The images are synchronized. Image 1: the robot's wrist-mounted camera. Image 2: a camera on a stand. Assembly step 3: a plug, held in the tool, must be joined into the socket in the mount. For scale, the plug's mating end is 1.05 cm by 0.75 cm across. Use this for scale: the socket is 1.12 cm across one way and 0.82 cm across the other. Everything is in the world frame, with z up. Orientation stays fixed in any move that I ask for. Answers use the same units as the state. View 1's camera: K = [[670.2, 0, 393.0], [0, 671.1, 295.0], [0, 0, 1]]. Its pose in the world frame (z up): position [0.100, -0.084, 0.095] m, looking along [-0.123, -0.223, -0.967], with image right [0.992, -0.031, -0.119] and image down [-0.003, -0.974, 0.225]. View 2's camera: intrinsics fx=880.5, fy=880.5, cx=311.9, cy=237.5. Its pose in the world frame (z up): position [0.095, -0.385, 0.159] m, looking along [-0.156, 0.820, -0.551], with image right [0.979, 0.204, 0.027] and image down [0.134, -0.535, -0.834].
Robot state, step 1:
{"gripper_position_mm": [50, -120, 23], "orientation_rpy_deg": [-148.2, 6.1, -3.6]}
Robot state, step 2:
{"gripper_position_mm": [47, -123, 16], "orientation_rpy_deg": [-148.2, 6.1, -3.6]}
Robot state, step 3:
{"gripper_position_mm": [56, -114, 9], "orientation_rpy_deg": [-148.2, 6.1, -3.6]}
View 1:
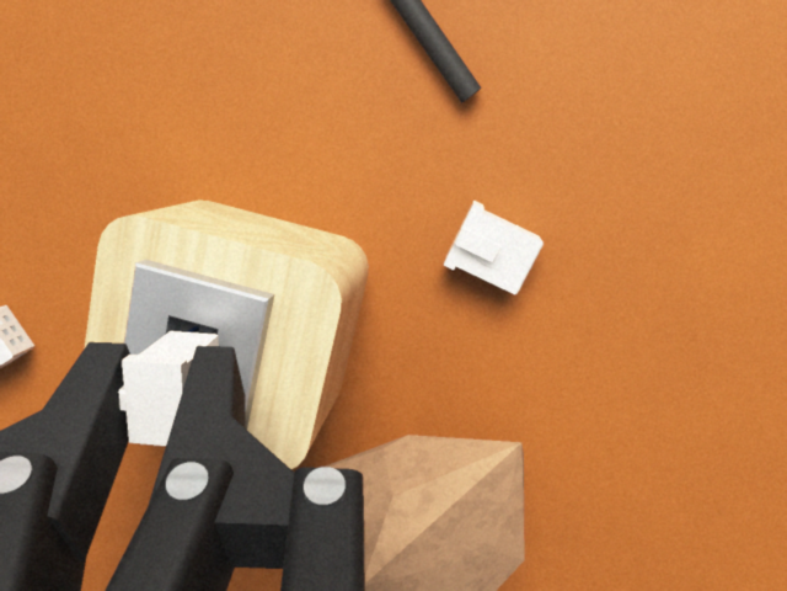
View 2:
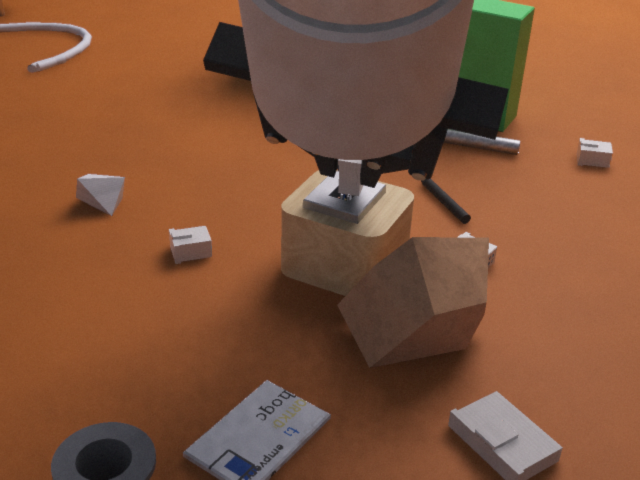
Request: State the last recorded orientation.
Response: [-148.2, 6.1, -3.6]
